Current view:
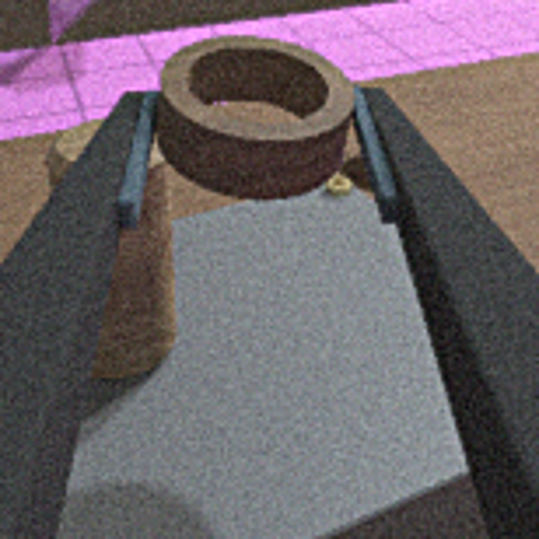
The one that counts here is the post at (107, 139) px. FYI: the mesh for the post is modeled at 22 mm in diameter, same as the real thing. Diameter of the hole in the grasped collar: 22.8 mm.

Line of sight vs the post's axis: 63 deg

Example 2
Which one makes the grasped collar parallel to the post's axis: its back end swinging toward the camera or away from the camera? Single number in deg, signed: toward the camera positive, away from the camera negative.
-8

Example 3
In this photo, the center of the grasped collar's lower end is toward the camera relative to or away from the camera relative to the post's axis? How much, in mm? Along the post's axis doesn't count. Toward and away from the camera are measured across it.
Toward, 15.3 mm
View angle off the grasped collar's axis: 55 deg
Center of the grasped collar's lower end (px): [250, 139]
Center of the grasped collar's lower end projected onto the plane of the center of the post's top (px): [250, 174]
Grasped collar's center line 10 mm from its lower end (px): [257, 87]

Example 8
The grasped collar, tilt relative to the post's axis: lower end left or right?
Left
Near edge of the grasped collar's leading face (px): [259, 202]
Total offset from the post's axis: 28.8 mm
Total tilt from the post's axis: 10 deg
